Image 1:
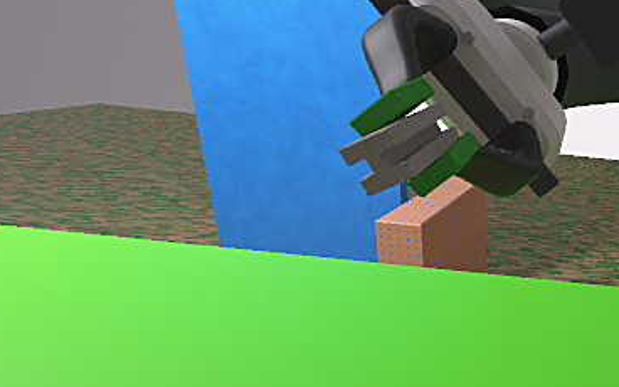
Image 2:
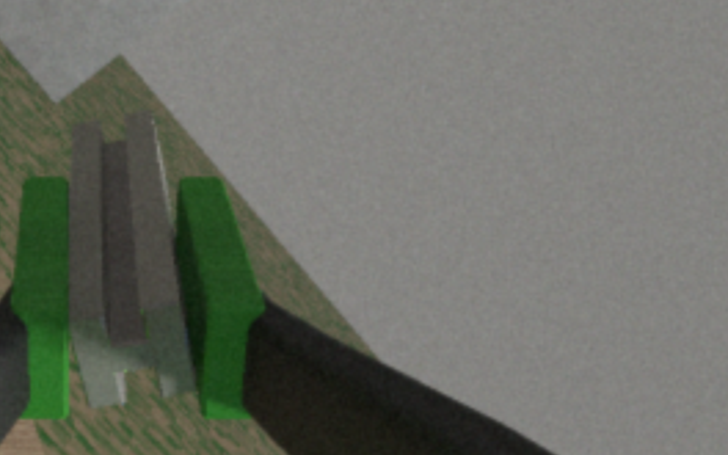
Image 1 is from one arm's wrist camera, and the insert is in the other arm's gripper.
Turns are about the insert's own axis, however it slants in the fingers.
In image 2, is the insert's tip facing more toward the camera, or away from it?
Away

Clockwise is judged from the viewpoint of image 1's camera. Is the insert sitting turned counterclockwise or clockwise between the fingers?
Clockwise

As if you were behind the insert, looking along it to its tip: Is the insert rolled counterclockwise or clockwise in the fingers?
Counterclockwise

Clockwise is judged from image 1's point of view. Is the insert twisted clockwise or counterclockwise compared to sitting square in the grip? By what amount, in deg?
Clockwise, 12.6°

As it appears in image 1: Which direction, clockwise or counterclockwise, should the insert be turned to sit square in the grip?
Counterclockwise
